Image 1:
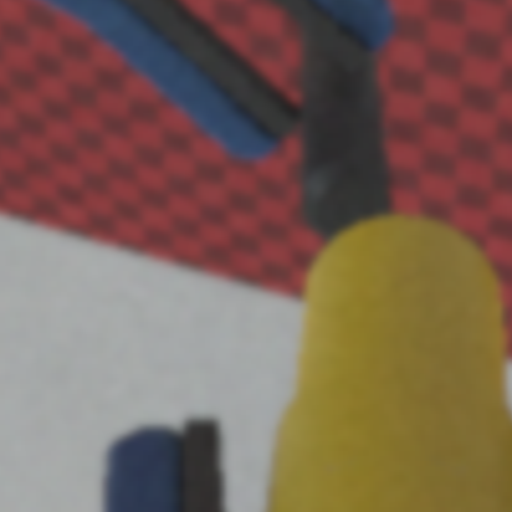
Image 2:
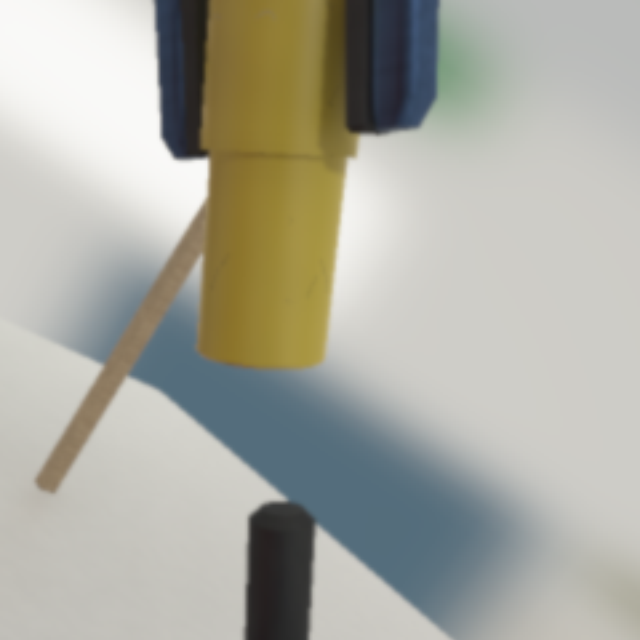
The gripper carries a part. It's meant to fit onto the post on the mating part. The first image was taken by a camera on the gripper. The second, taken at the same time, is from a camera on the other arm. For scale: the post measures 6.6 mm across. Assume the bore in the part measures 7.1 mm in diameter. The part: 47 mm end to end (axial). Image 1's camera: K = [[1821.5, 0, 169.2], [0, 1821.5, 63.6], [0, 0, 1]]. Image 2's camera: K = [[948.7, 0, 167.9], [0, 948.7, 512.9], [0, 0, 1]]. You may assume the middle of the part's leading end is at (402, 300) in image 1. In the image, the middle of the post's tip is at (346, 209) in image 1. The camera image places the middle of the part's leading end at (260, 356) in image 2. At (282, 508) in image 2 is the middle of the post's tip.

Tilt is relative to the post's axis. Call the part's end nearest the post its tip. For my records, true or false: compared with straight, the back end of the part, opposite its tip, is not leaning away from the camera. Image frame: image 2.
True
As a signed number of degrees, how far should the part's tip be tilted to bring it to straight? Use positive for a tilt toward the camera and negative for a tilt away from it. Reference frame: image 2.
+2°
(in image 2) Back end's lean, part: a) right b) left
a
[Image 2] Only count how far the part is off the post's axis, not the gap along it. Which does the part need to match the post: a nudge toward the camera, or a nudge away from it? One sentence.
It needs a nudge toward the camera.
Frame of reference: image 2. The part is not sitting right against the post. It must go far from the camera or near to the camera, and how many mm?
Near to the camera, by 1.7 mm.
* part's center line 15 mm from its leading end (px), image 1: (399, 431)
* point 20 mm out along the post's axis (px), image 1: (354, 351)
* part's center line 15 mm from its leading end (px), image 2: (275, 188)
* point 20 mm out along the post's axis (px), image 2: (291, 297)
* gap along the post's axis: 14.4 mm
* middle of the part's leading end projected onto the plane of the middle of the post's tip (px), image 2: (255, 501)
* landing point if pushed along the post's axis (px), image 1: (391, 204)
